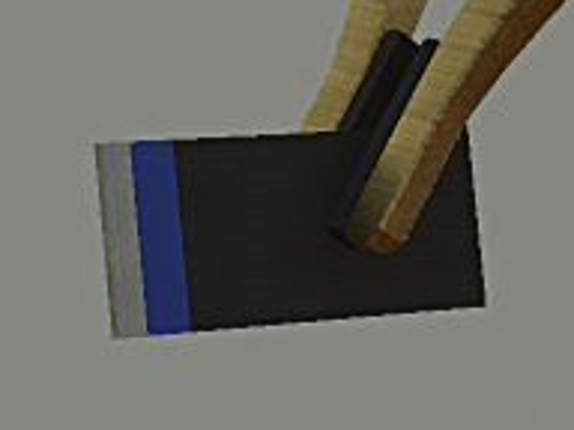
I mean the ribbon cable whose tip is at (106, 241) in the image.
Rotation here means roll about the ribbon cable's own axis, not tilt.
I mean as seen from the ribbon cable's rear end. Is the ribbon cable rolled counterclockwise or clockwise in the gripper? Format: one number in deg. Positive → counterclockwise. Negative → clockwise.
-16
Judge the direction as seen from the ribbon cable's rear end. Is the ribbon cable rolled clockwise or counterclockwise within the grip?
clockwise
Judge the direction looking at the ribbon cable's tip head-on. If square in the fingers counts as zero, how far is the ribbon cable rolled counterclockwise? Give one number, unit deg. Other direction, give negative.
16
